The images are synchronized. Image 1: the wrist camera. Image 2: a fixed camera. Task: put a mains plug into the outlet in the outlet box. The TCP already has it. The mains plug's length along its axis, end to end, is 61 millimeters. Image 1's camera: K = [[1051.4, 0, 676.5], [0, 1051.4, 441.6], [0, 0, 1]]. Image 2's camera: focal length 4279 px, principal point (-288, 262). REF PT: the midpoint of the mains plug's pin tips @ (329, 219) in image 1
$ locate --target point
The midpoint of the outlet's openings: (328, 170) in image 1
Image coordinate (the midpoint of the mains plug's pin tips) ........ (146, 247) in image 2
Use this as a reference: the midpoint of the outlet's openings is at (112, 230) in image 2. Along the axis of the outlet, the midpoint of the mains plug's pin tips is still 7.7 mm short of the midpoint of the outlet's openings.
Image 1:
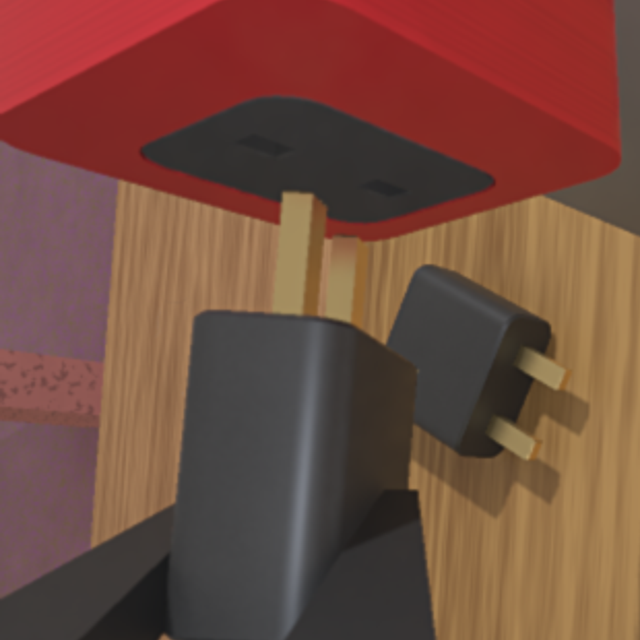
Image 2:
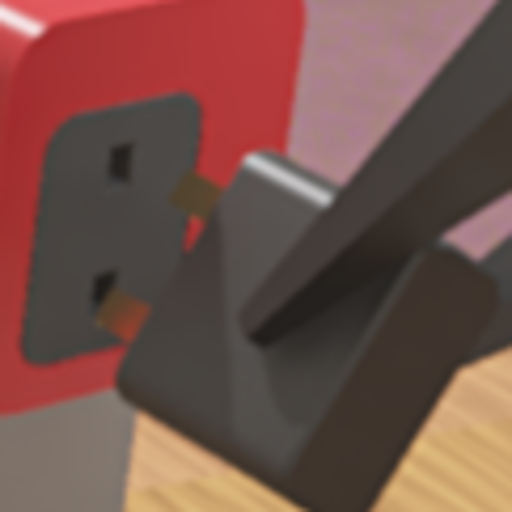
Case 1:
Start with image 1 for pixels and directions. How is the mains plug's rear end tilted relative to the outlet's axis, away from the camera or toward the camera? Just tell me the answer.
Away

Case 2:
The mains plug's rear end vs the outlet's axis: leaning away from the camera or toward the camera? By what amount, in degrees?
Away, 4°
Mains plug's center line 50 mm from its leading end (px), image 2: (348, 362)
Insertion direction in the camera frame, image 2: [-0.62, -0.35, 0.71]

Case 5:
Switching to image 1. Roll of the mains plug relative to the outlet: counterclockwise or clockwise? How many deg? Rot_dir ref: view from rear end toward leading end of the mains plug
Clockwise, 33°

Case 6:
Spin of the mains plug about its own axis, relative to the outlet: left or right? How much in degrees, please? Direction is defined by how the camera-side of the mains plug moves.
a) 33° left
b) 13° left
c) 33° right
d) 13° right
c
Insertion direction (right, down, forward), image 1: [-0.05, -0.99, 0.12]
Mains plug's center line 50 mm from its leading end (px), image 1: (300, 554)
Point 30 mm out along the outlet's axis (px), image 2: (244, 297)
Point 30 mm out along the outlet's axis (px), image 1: (331, 366)
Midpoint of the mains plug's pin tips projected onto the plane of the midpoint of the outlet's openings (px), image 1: (329, 170)
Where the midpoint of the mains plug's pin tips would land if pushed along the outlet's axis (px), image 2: (112, 231)
